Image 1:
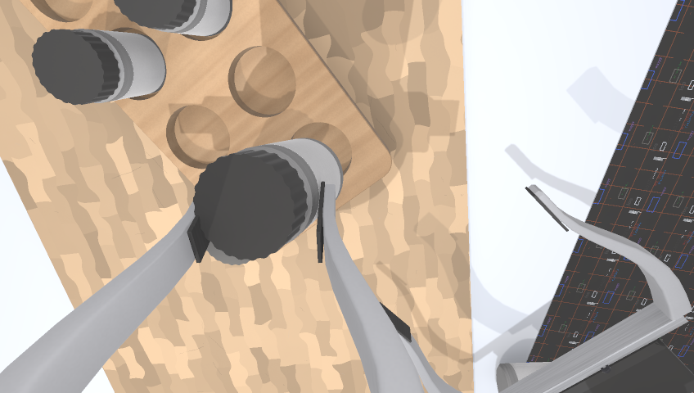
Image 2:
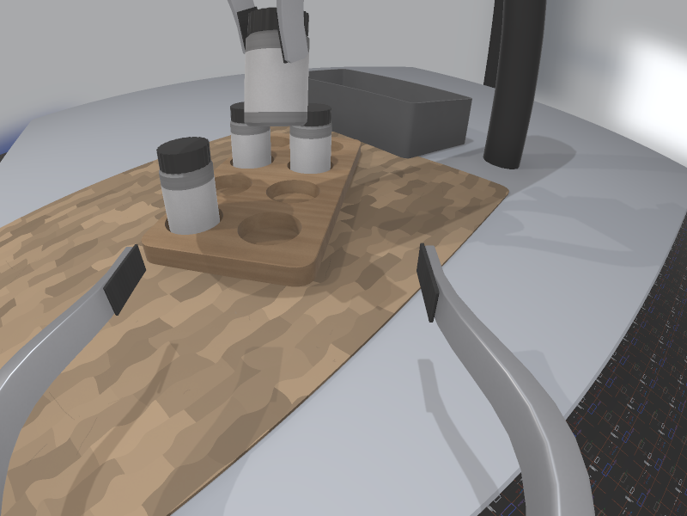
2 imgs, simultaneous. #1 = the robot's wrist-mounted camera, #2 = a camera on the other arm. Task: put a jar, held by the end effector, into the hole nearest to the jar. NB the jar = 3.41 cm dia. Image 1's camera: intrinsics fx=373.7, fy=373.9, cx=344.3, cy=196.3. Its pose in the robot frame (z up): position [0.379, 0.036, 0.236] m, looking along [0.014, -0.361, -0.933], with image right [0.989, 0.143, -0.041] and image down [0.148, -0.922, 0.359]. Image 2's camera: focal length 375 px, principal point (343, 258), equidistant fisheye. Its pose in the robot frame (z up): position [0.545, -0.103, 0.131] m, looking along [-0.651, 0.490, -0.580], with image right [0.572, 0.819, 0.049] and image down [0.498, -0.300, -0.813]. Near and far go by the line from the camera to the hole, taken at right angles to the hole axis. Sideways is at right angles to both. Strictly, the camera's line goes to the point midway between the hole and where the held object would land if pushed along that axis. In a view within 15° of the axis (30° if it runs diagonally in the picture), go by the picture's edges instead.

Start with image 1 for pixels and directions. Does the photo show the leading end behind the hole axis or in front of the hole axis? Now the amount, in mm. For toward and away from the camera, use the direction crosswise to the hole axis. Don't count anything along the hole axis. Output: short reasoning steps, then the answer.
Image 1: leading end at (307, 175), hole at (319, 154)
Image 2: leading end at (275, 125), hole at (269, 227)
Let g be the gap along the axis, d the offset away from image 1's camera, and s the offset to the right in image 1
s ≈ -1.7 mm
In image 1 it looks 11.0 mm out along the axis: 0.27 g + 0.96 d + 0.01 s = 11.0
In image 2 it looks 55.2 mm out along the axis: 0.86 g - 0.07 d - 0.51 s = 55.2
Solving: g = 62.7 mm, d = -6.2 mm
=> 6.2 mm in front
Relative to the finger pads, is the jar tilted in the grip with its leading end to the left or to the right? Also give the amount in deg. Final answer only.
12° right
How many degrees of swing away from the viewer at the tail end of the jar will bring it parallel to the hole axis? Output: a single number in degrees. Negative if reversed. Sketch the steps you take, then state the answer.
Leading end at (307, 175)
50 mm back along its center line: (259, 199)
If it were straight, that would be at (286, 222)
The difference has a component of 9.2 px toward the viewer
At about 2.77 px/mm, that's 9.2 / 2.77 = 3.3 mm
Its tail end leans asin(3.3 / 50) = 4° that way, so its leading end points away from the viewer
=> 4
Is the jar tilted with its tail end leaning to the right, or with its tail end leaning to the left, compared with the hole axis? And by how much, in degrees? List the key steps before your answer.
Leading end at (307, 175)
50 mm back along its center line: (259, 199)
If it were straight, that would be at (286, 222)
The difference has a component of 33.7 px to the left
At about 3.11 px/mm, that's 33.7 / 3.11 = 10.8 mm
Its tail end leans asin(10.8 / 50) = 12° that way, so its leading end points to the right
=> 12° left
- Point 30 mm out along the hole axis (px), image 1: (314, 168)
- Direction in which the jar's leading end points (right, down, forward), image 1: [0.21, -0.21, 0.95]
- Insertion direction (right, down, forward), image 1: [0.04, -0.36, 0.93]
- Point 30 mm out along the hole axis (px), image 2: (266, 182)
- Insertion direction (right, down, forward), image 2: [-0.05, 0.81, 0.58]
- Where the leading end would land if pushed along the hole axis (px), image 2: (279, 224)
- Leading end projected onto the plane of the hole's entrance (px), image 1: (321, 144)
